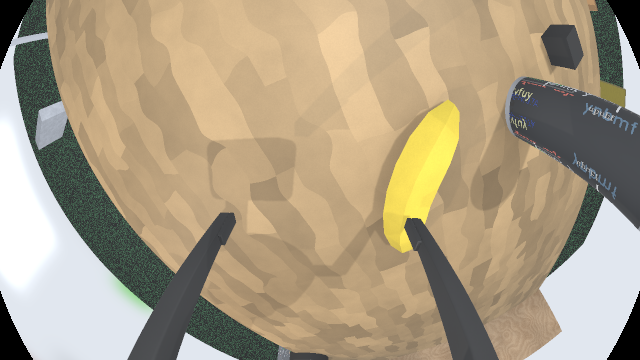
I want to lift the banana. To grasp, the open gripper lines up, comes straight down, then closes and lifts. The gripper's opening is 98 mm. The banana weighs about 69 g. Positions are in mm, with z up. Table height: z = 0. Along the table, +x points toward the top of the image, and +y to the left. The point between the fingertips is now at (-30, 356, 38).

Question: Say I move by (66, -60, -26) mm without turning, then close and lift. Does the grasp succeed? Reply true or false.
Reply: false

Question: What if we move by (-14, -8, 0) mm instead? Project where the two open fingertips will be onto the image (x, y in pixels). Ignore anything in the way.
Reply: (253, 236) and (411, 239)

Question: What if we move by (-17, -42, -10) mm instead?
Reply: (309, 230) and (447, 228)
